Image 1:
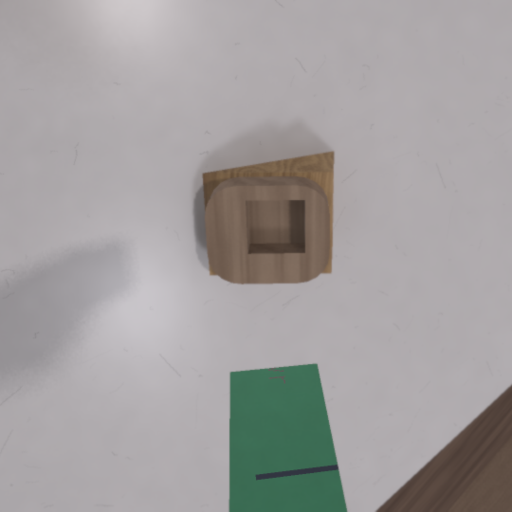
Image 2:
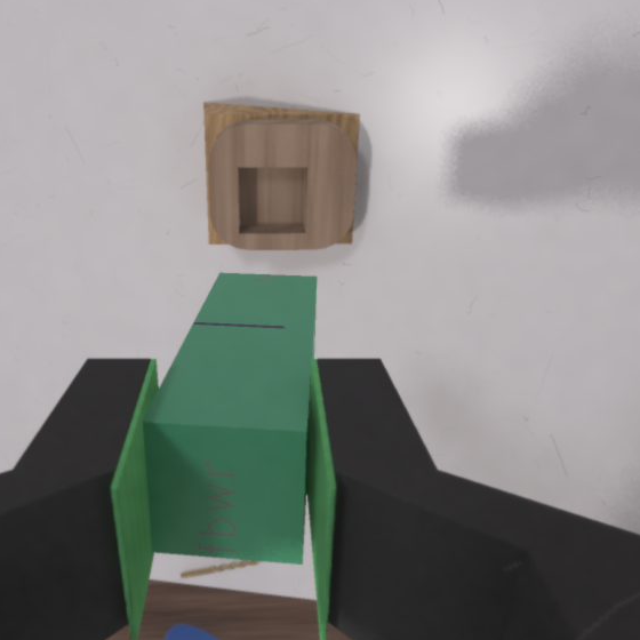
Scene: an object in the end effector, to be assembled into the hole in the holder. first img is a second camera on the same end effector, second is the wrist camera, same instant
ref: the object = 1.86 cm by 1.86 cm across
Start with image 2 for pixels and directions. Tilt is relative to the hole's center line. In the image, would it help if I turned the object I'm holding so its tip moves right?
No
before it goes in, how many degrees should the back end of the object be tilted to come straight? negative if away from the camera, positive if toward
-4°
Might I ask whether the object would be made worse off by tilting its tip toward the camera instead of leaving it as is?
No
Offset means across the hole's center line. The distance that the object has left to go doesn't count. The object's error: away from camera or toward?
Toward the camera.
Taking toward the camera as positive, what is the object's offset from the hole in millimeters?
1 mm
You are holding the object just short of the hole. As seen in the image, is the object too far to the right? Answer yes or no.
No
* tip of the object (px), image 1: (274,399)
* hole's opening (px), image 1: (276,227)
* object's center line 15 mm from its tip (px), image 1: (280,461)
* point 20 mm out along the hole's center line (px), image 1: (274,252)
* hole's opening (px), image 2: (272,201)
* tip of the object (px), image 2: (267,319)
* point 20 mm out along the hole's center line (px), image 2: (273,220)
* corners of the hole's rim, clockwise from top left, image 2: (237,167), (307,167), (305,233), (239,233)
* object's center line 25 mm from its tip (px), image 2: (252,381)
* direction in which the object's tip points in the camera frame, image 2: [0.10, -0.34, 0.94]
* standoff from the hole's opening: 86 mm
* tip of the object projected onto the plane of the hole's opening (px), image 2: (264,197)
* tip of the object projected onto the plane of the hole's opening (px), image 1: (283,230)
